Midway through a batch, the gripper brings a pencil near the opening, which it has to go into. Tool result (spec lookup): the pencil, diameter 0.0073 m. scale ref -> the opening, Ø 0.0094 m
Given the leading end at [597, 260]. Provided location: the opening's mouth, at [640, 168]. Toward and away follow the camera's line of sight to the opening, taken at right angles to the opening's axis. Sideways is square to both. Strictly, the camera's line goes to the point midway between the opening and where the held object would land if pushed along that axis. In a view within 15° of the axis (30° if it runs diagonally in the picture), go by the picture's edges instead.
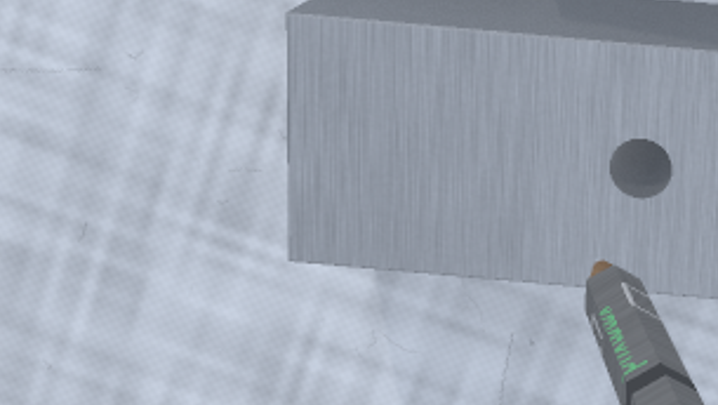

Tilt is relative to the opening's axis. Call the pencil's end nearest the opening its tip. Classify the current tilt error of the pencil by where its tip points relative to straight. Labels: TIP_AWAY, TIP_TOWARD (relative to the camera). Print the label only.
TIP_AWAY

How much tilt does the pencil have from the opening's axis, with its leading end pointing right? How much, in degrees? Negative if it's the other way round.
-13.6

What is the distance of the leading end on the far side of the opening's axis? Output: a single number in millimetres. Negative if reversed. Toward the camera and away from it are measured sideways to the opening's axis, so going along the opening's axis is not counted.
0.5

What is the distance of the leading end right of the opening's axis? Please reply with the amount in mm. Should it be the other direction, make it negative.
0.7

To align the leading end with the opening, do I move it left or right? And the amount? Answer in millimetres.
Left, 0.7 mm
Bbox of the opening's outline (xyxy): [609, 138, 672, 198]
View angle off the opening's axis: 20.4 degrees
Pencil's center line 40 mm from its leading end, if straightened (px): [523, 402]
